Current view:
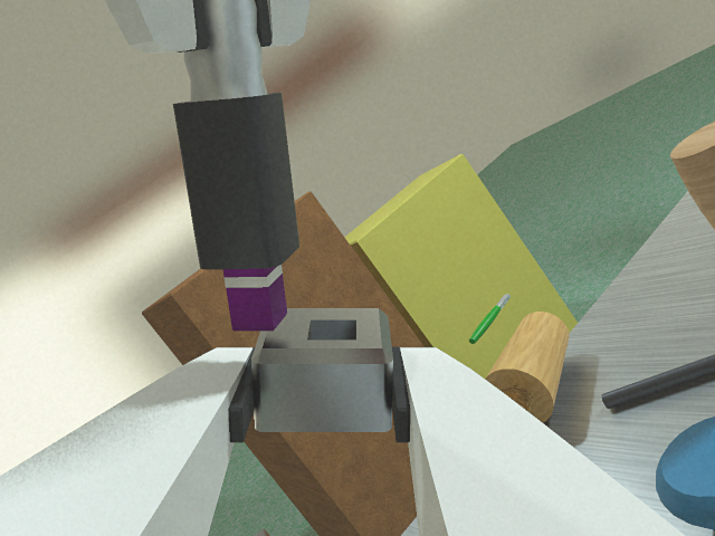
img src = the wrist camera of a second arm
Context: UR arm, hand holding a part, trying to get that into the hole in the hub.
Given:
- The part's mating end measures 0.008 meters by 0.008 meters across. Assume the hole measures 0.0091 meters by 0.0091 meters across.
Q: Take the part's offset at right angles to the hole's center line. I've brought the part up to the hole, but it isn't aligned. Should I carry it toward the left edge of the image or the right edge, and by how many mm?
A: The right edge, 13.4 mm

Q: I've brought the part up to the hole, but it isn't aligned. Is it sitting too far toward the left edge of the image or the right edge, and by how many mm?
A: The left edge, 13.4 mm

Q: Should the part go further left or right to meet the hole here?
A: right

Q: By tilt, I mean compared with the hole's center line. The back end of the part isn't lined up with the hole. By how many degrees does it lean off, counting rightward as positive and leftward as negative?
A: -5°

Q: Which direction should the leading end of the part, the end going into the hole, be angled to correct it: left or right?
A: left

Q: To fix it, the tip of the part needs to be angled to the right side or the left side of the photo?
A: It needs to be angled to the left side.

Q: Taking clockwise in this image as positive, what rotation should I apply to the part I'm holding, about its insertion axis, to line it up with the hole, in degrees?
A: -12°

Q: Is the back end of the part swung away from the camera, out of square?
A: Yes

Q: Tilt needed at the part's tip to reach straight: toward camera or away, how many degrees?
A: Away, 2°

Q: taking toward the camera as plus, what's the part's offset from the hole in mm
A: +1.4 mm
